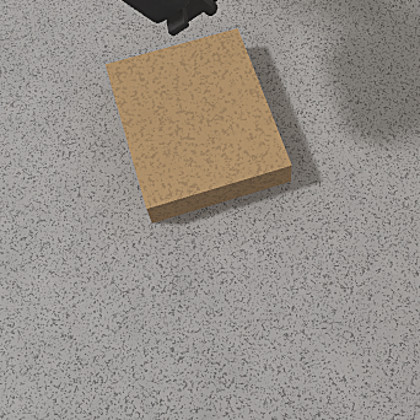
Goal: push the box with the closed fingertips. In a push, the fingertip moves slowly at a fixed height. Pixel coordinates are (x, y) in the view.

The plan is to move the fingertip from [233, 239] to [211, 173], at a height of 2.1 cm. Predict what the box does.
It slides along with almost no turn.
